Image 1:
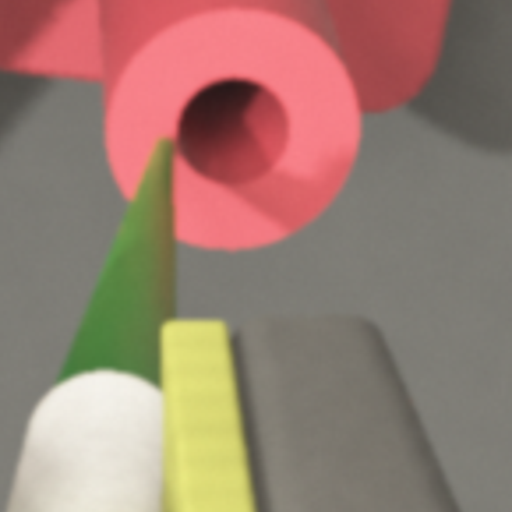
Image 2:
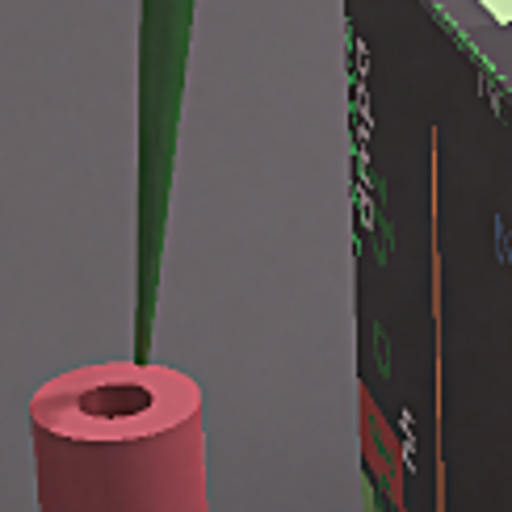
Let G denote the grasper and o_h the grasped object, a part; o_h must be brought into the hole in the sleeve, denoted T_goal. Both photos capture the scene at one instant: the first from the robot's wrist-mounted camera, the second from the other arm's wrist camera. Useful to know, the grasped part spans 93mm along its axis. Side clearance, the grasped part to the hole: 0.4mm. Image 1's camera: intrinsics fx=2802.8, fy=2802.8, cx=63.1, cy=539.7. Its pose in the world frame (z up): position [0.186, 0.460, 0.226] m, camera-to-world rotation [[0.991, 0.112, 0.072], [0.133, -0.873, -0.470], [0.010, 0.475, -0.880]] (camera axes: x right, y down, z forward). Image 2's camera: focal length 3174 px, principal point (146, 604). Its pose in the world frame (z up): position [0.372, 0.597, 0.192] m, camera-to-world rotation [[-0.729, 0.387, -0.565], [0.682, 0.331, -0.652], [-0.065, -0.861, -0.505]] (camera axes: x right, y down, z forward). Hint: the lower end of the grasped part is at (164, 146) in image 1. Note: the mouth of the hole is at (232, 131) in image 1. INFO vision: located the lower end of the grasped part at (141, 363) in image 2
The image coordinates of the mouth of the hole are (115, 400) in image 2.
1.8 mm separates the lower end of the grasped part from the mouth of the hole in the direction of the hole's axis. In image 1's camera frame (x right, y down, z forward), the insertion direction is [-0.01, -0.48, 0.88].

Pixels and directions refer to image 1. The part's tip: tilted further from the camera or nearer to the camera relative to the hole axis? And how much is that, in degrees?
6° further

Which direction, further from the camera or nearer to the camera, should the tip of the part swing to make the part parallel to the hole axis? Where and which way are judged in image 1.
nearer

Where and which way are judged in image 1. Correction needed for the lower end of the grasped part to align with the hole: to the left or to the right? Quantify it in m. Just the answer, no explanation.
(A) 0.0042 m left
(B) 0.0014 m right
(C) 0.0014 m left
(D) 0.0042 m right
D

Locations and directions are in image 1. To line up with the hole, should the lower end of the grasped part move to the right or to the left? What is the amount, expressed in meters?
0.0042 m right
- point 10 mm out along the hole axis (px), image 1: (243, 191)
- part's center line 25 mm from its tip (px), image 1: (140, 272)
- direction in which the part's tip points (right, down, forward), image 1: [0.08, -0.39, 0.92]
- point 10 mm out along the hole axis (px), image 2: (107, 299)
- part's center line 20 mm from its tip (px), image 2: (156, 155)
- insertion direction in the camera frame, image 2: [0.06, 0.86, 0.51]
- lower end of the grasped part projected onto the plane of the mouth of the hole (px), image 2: (142, 382)
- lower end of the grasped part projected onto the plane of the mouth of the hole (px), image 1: (163, 135)
